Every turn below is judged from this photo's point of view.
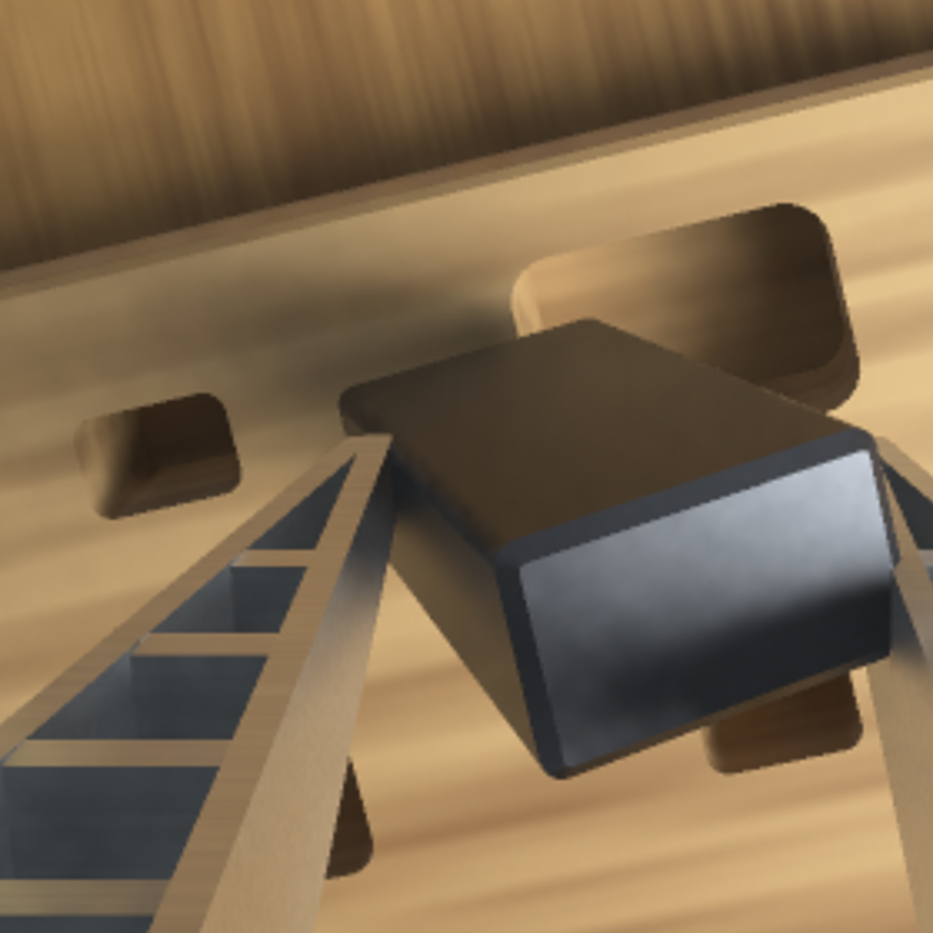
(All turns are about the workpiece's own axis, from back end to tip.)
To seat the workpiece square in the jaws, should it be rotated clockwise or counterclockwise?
clockwise

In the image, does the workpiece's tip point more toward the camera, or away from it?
away

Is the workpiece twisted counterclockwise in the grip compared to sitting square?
yes
